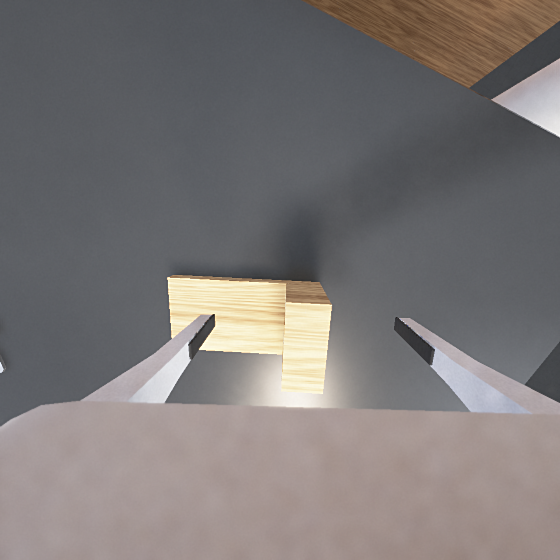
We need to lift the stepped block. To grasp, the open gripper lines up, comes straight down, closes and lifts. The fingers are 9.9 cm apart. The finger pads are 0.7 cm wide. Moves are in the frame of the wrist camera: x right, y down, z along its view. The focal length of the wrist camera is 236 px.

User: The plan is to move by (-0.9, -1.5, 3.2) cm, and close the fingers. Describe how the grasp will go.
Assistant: It's held firmly, and lifts cleanly.

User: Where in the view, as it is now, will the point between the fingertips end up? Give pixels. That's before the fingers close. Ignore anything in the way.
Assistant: (285, 291)

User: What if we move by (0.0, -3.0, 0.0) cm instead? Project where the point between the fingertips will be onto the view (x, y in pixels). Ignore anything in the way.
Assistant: (303, 268)

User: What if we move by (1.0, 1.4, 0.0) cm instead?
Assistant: (322, 346)
